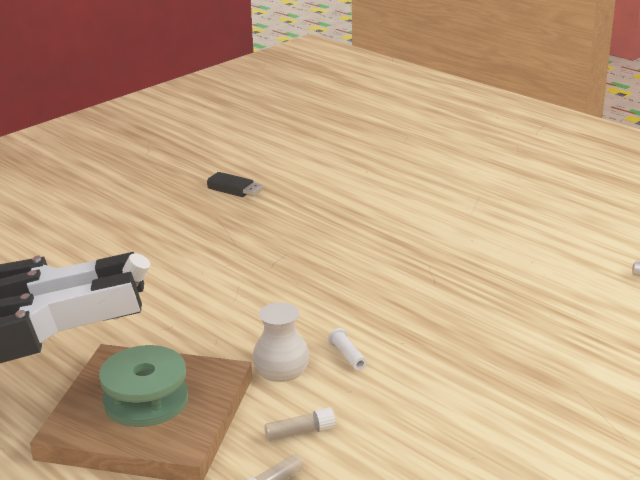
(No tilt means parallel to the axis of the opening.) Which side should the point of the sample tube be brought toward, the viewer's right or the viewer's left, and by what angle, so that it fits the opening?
The viewer's right, 28°
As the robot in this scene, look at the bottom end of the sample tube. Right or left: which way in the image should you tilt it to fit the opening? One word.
right
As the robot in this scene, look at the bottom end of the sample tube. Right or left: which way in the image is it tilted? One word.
left
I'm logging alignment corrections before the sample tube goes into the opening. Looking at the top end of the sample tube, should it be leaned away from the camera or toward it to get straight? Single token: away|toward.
away
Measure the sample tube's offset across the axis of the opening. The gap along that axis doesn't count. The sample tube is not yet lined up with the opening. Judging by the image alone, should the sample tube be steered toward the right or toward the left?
Toward the right
